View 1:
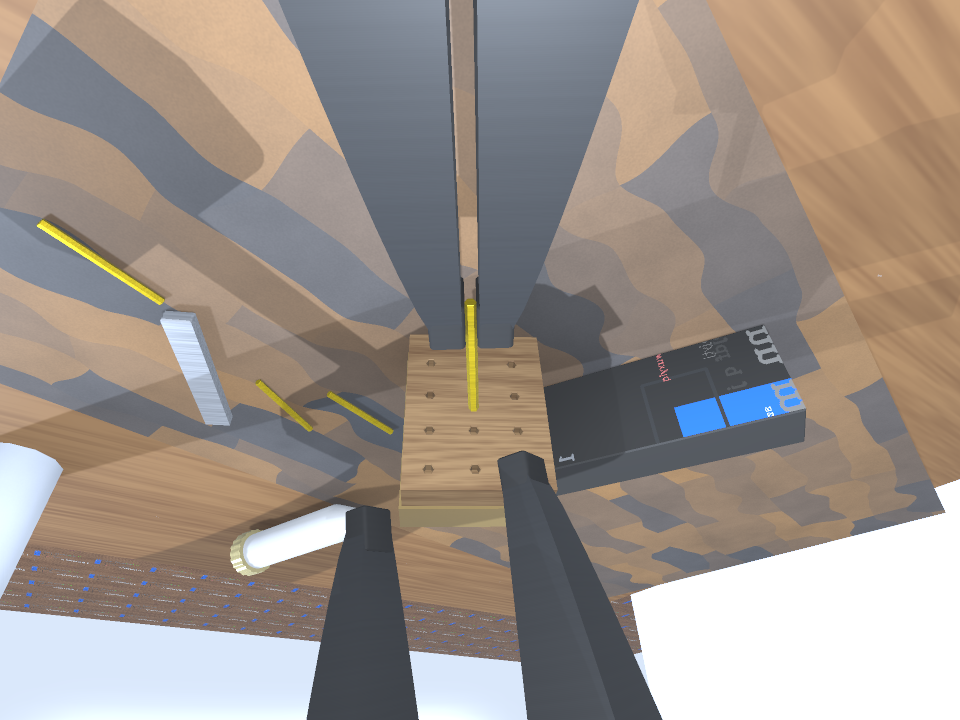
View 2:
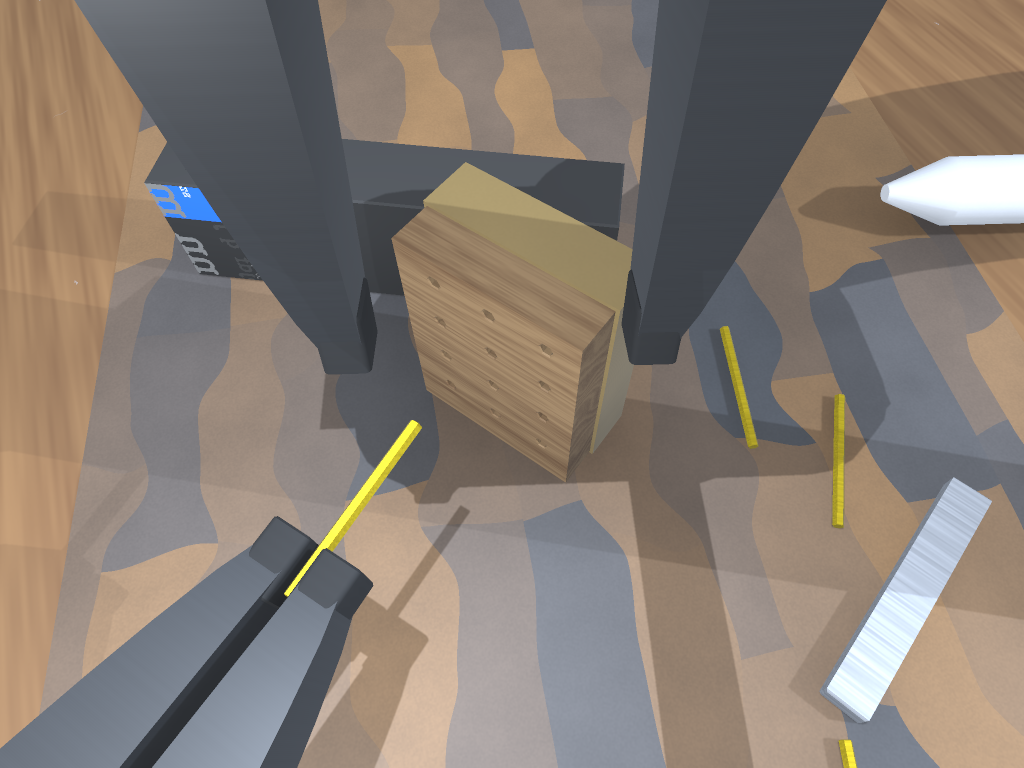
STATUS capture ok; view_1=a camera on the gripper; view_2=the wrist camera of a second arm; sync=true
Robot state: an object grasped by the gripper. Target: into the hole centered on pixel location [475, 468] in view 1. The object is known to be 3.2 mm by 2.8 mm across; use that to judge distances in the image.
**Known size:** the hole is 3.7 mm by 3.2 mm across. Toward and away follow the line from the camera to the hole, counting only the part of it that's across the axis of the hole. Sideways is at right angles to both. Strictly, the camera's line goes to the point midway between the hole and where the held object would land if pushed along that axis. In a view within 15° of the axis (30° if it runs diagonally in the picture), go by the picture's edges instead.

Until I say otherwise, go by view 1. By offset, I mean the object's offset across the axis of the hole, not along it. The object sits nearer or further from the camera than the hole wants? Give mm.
Further, 5.1 mm.
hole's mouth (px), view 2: x=488, y=316
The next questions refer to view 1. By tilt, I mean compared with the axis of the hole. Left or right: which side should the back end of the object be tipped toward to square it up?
Right
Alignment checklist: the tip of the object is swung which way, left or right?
right
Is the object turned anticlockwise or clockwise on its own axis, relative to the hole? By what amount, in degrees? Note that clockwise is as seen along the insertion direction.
Can't tell exactly from this view: probably between 12.0 deg clockwise and 16.0 deg anticlockwise. I'd look again from closer, or from another side.
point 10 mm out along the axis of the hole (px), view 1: x=477, y=454
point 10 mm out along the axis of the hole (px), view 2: x=460, y=345
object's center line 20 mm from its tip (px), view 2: x=361, y=499
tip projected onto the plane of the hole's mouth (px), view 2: x=497, y=334
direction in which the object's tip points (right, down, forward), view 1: [0.01, 0.68, 0.73]
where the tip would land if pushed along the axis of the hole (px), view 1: x=467, y=454
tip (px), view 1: x=473, y=408
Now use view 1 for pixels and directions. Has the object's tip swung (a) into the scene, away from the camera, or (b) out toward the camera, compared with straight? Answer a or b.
b
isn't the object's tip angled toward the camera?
yes
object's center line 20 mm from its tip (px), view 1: x=472, y=364
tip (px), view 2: x=416, y=423
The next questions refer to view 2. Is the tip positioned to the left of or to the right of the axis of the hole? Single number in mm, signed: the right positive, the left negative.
+4.5
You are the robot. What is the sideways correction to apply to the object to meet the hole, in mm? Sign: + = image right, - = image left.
-4.5 mm
